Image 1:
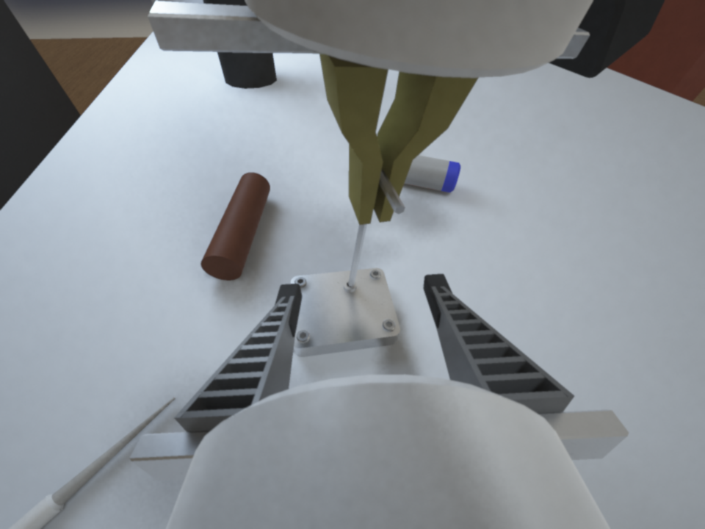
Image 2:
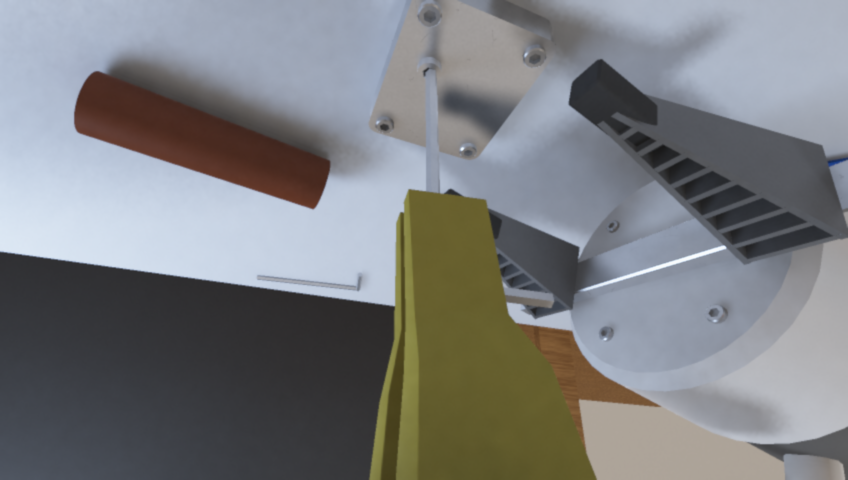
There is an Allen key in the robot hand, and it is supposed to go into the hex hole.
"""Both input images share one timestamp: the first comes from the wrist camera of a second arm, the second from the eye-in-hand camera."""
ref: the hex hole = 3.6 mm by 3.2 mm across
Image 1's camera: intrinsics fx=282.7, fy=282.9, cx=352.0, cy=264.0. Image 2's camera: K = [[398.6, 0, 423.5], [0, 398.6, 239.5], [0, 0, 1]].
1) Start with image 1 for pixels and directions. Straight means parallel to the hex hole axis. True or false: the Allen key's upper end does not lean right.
false
